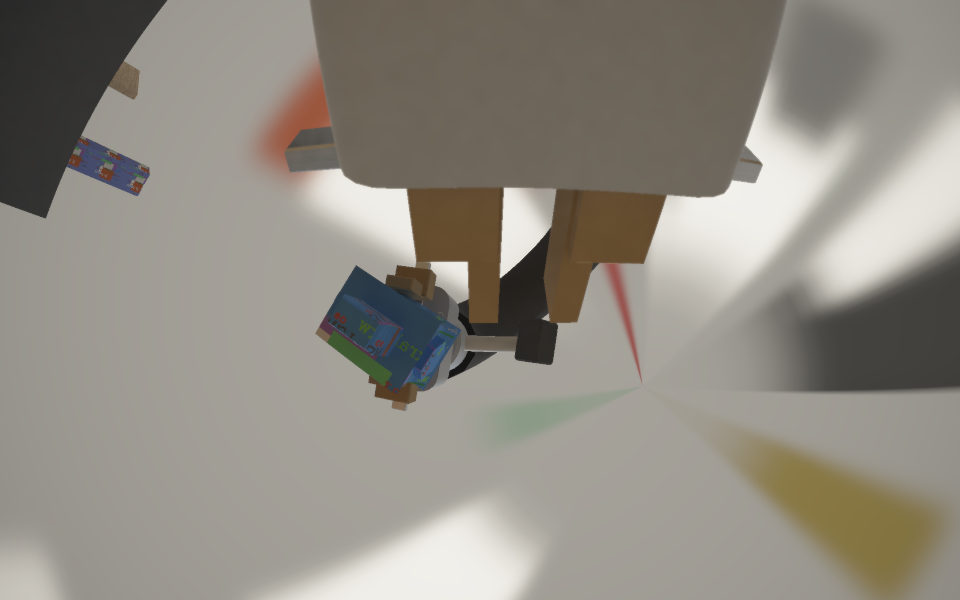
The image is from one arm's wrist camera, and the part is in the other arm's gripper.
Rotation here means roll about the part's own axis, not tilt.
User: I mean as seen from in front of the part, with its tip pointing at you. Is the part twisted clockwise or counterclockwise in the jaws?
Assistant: Clockwise

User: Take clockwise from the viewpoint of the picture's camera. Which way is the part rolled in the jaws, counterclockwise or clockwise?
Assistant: Clockwise

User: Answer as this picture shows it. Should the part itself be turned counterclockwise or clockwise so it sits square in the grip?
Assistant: Counterclockwise

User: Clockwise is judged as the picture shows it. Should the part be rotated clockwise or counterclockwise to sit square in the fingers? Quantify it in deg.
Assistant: Counterclockwise, 23°

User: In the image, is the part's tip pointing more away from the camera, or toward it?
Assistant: Toward
